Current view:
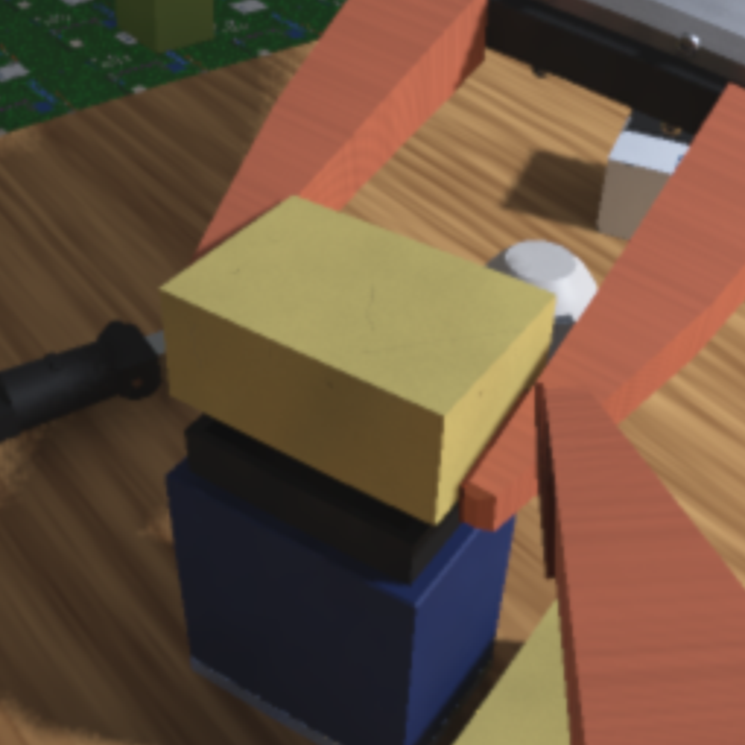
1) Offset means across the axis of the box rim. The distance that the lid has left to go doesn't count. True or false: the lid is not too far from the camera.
True
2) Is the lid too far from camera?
No
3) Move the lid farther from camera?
Yes
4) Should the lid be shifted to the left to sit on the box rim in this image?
Yes
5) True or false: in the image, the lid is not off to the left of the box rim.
True
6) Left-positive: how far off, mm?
-1.9 mm
